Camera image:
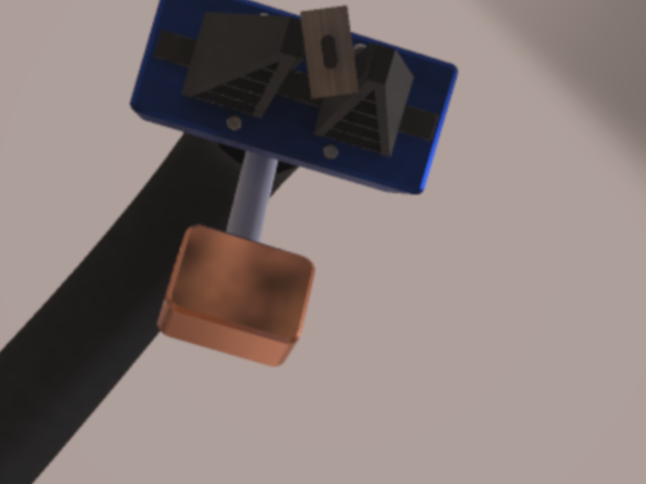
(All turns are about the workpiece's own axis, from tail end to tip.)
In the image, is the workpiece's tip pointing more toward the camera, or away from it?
toward
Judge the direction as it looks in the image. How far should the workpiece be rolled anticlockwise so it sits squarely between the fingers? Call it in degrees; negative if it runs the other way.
-24.7
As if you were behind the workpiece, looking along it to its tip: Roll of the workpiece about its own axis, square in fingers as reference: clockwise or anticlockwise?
clockwise
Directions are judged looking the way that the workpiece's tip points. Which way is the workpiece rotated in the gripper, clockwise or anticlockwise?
clockwise
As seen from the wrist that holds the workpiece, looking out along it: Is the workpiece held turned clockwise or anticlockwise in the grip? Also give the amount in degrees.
clockwise, 24.7°
